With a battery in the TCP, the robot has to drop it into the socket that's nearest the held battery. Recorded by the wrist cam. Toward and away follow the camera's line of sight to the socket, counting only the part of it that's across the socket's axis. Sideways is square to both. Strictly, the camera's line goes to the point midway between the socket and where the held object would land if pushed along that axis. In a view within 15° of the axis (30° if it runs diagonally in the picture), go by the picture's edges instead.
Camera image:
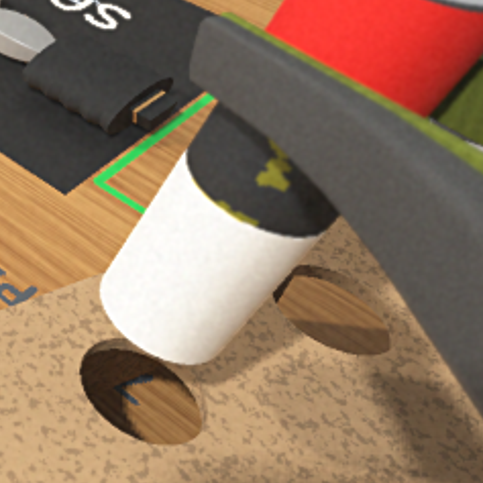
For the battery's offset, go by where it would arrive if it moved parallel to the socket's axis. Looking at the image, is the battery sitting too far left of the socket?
Yes
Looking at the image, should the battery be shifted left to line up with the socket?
No
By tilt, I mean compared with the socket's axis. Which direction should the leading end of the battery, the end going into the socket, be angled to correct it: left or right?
right
